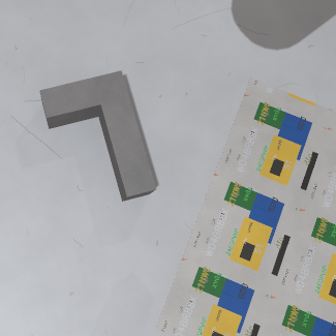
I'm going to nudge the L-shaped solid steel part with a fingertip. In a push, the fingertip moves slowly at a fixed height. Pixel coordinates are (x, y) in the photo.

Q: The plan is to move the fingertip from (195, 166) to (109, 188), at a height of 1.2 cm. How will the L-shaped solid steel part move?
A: It slides, and turns clockwise by about 35° (seen from above).
